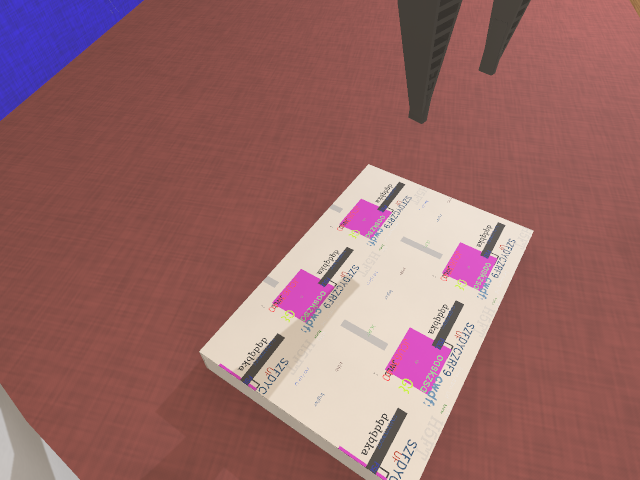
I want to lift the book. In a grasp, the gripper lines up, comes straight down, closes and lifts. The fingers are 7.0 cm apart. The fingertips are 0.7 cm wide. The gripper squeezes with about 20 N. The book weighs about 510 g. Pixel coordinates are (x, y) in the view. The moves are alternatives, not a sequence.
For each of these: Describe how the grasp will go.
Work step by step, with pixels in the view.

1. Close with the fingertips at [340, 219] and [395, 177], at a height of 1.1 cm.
Way in: a finger hits the book at [332, 209].
Answer: A finger hits the book on the way in.

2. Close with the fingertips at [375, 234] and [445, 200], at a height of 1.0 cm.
Way in: a finger hits the book at [368, 222].
Answer: A finger hits the book on the way in.
